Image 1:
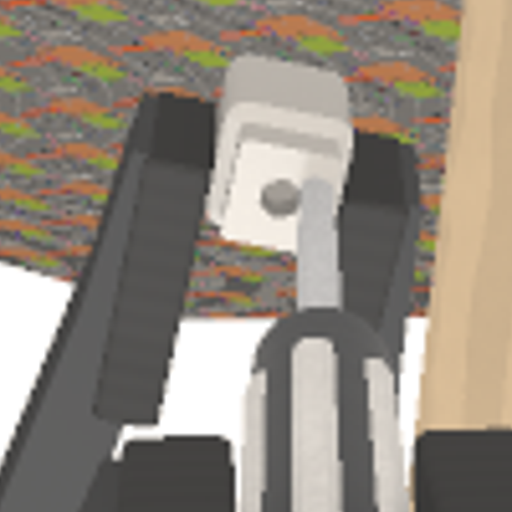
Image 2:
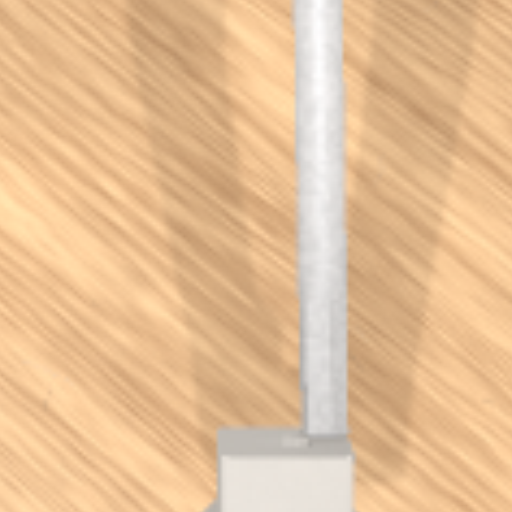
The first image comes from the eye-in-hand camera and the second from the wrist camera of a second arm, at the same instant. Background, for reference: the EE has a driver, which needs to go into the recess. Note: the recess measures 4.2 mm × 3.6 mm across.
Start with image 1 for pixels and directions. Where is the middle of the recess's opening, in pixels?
x=280, y=198
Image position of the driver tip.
x=315, y=192
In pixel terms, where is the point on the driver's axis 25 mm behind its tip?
x=318, y=289
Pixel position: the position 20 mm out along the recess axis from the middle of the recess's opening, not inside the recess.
x=282, y=281
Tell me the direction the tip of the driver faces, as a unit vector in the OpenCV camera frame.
[0.02, -0.26, 0.96]
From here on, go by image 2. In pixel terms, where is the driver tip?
x=324, y=435
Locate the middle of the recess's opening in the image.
x=283, y=441
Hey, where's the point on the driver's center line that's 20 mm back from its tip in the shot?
x=320, y=159
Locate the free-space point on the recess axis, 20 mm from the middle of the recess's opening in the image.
x=284, y=163
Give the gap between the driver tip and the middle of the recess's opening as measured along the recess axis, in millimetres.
0.2 mm
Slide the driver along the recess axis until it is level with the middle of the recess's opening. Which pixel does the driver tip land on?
x=324, y=437
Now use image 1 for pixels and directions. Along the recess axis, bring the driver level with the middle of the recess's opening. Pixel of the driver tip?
x=315, y=191
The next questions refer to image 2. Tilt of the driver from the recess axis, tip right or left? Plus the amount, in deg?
right, 1.2°
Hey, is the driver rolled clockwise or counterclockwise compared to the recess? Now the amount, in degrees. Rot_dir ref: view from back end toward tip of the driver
Can't tell exactly from this view: probably between 1.0° counterclockwise and 35.0° counterclockwise. A closer look or another angle would help.
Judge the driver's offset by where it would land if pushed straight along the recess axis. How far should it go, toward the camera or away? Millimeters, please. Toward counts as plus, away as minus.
+1.5 mm
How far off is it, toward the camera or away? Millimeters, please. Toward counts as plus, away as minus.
-1.5 mm
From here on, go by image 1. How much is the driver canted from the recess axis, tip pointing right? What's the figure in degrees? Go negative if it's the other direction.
0.7
